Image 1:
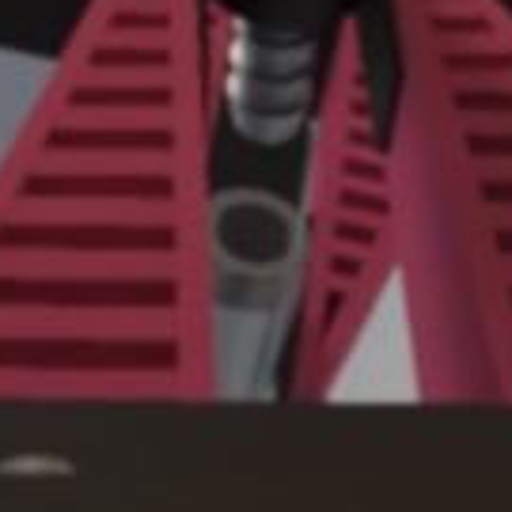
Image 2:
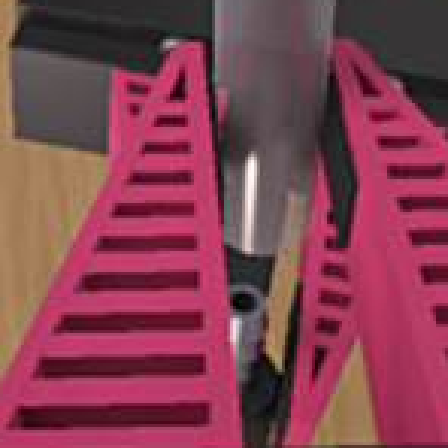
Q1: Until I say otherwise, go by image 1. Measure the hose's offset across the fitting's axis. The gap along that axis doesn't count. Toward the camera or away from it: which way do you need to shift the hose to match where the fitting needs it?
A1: Toward
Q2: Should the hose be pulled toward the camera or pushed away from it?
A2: pulled
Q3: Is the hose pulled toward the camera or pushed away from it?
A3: pushed
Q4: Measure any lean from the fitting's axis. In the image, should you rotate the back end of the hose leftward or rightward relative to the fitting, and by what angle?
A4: Rightward, 4°
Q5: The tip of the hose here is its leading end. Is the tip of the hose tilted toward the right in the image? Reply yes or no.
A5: yes
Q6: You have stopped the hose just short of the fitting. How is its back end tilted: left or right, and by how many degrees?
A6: Left, 4°
